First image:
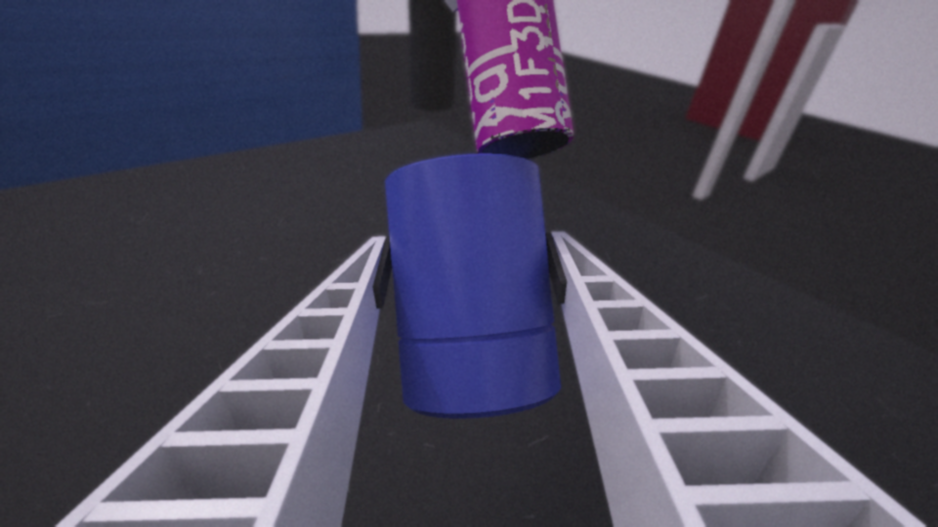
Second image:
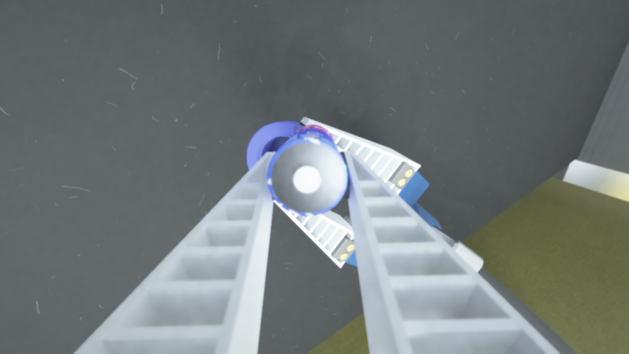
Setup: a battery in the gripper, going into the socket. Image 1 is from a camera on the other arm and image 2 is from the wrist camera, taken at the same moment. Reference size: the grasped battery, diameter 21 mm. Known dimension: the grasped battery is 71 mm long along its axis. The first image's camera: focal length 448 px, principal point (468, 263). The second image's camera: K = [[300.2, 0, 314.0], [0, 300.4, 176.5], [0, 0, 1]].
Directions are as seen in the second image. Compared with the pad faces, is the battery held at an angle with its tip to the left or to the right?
Right
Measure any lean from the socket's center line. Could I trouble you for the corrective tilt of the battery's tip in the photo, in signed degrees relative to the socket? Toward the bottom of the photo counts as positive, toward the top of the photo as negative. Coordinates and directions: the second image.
+2°
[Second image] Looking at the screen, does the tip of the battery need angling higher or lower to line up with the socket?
Lower
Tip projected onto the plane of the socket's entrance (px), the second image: (312, 145)
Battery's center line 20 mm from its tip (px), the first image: (512, 59)
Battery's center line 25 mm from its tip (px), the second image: (311, 153)
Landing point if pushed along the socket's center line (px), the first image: (526, 161)
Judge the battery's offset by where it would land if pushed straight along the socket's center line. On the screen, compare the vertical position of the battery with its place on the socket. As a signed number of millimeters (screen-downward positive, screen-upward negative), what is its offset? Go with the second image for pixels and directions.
-6.4 mm
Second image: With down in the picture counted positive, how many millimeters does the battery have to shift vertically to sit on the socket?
6.4 mm
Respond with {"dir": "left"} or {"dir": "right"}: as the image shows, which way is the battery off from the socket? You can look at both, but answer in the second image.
{"dir": "right"}
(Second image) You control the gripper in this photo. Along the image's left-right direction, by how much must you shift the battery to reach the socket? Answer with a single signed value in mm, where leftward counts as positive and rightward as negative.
+15.3 mm
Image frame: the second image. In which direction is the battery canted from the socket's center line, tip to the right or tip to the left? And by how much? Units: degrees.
1° right
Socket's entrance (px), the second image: (282, 158)
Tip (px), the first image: (525, 147)
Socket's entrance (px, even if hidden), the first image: (462, 177)
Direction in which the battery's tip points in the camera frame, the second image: [0.02, -0.22, 0.98]
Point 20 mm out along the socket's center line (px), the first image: (454, 94)
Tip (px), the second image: (312, 145)
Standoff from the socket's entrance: 3.1 mm
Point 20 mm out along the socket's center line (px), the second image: (277, 164)
